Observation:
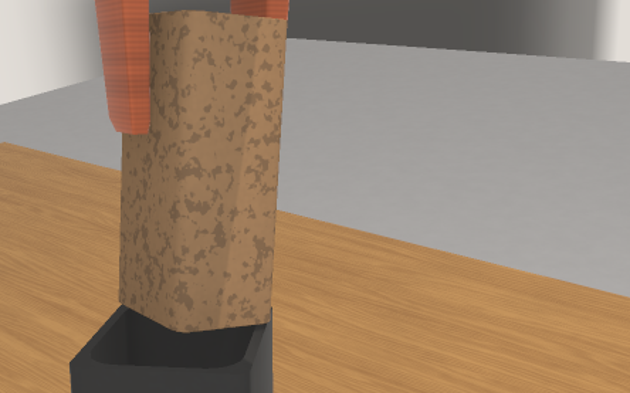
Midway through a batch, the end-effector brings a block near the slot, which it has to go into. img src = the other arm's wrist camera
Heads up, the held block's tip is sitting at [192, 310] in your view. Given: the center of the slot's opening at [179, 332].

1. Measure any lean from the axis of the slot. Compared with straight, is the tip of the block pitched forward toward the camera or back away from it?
The tip is pitched forward toward the camera.
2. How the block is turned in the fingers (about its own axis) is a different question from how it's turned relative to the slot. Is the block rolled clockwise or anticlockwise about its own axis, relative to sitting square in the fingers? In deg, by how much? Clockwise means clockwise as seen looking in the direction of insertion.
5° anticlockwise
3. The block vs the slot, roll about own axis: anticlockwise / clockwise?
anticlockwise
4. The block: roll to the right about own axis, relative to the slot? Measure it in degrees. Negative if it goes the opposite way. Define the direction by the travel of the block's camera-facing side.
41
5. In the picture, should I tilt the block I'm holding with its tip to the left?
No
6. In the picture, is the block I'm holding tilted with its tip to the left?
Yes
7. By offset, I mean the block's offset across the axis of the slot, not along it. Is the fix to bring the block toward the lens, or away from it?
Toward the lens, 5.4 mm.
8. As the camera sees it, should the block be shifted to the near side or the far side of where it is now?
the near side
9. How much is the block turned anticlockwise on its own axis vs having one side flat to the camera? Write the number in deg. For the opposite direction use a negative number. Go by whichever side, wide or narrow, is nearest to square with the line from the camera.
30
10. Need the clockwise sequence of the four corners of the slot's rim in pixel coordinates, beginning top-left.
[131, 303], [263, 307], [239, 370], [79, 363]
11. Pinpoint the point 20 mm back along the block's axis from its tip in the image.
[198, 152]
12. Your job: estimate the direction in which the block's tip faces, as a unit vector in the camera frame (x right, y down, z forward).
[-0.05, 0.98, 0.21]
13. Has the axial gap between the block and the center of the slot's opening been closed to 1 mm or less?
yes
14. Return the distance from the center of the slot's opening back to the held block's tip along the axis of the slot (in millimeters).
1.0
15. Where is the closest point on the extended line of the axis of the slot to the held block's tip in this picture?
[179, 325]
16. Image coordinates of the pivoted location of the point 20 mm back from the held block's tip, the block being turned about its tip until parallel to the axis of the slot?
[187, 154]
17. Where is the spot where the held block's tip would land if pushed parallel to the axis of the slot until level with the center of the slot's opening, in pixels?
[192, 318]
